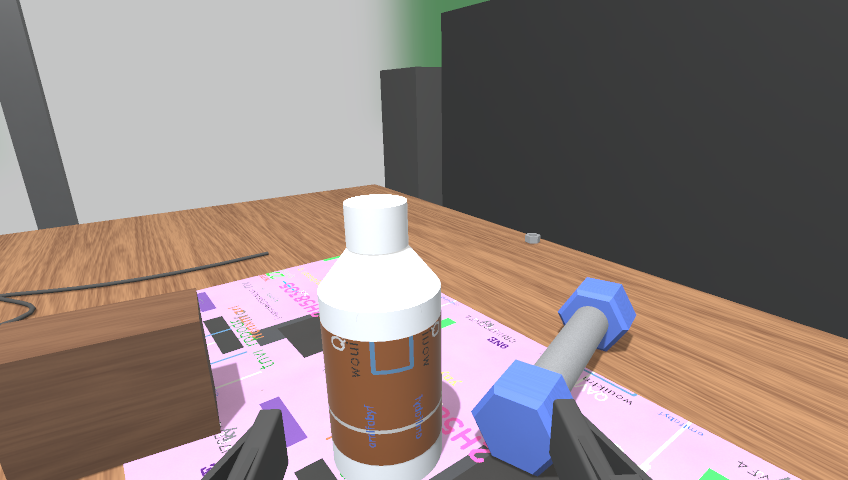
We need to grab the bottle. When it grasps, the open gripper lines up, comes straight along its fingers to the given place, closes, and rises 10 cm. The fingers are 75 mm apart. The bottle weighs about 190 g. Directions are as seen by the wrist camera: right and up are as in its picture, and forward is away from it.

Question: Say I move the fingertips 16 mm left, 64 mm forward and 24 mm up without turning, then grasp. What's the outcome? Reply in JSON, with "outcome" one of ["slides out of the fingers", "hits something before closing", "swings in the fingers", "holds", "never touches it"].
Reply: {"outcome": "slides out of the fingers"}
